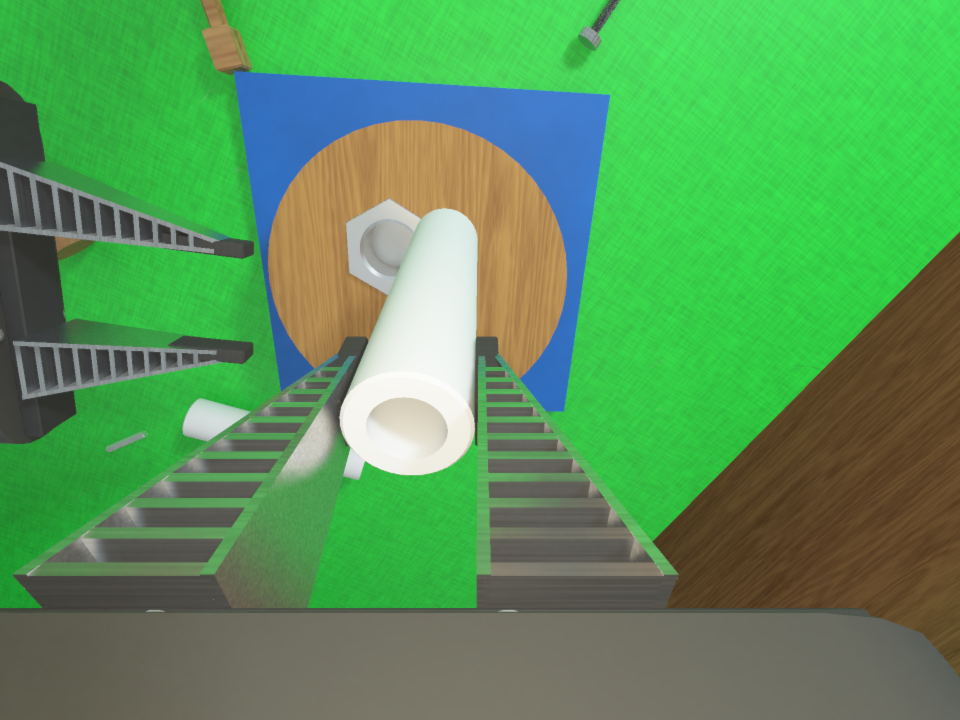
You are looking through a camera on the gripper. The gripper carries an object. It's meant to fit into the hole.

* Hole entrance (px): [390, 250]
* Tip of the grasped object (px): [445, 240]
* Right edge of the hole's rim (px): [417, 250]
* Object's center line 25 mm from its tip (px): [441, 261]
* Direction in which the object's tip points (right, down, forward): [0.00, -0.53, 0.85]
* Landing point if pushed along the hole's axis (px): [448, 227]
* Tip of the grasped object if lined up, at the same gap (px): [377, 268]

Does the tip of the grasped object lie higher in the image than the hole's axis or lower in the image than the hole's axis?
Higher

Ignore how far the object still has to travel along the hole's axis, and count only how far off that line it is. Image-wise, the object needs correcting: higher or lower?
Lower

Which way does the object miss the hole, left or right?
right

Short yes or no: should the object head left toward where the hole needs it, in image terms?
Yes

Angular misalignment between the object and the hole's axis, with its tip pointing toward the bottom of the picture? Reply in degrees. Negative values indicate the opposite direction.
-8

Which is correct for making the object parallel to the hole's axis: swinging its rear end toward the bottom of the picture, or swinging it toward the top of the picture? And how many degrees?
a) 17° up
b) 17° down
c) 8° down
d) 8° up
d

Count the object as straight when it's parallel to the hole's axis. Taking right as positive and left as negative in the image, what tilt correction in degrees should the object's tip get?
-2°

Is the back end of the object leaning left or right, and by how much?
Left, 2°
